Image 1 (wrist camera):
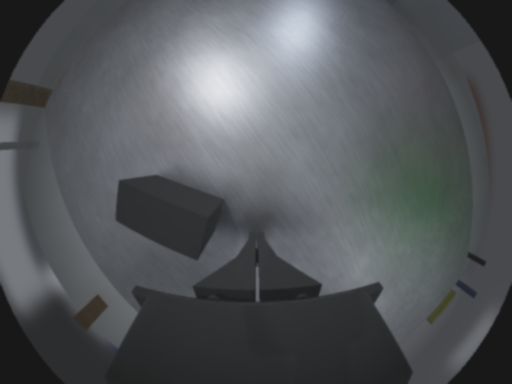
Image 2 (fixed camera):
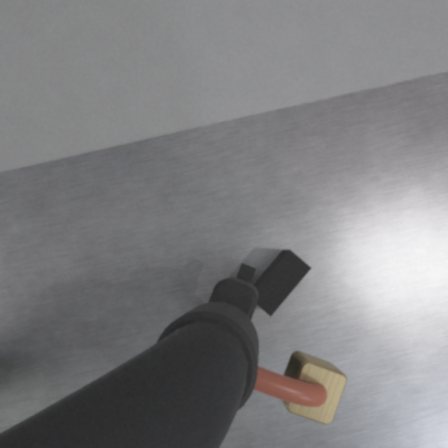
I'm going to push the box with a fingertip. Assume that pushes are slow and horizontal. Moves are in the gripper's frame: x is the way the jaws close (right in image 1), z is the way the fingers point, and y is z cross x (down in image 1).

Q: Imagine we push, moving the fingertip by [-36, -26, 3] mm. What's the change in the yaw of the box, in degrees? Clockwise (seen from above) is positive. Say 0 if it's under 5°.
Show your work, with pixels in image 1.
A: The push goes from [256, 241] to [206, 207].
In image 1, it goes mostly left.
The center of mass is at [171, 209]. Projected to the push's height, it's at [180, 204].
The push's line passes above the center of mass.
Pushing left, above the center of mass, turns it counterclockwise.
Answer: -12

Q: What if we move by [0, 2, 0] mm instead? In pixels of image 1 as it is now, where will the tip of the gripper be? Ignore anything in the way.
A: [256, 243]
